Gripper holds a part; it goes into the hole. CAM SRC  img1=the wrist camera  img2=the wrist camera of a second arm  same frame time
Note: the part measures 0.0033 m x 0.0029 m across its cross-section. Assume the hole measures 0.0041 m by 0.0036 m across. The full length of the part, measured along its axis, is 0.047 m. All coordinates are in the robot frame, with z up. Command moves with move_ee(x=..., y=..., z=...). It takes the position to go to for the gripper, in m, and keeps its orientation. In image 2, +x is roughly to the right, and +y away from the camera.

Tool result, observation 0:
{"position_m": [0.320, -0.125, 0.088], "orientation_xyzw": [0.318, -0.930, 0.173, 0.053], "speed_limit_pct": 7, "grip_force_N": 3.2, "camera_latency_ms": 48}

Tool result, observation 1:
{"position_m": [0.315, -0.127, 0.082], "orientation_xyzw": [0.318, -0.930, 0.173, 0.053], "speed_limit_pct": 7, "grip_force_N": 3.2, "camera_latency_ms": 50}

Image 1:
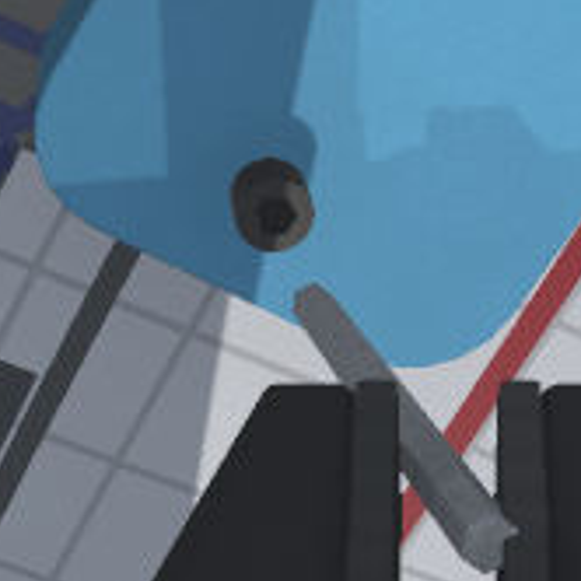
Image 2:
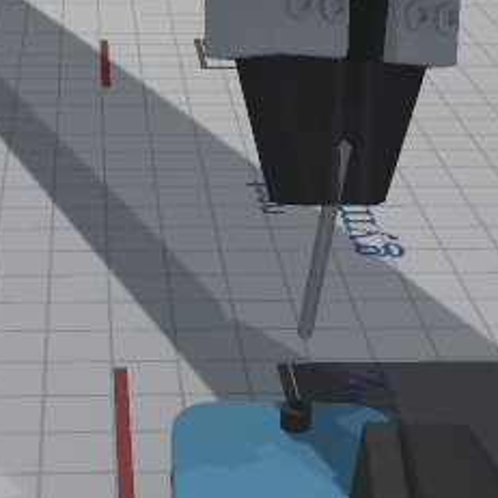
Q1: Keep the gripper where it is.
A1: move_ee(x=0.315, y=-0.127, z=0.082)
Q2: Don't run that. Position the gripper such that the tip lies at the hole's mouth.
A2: move_ee(x=0.315, y=-0.126, z=0.063)
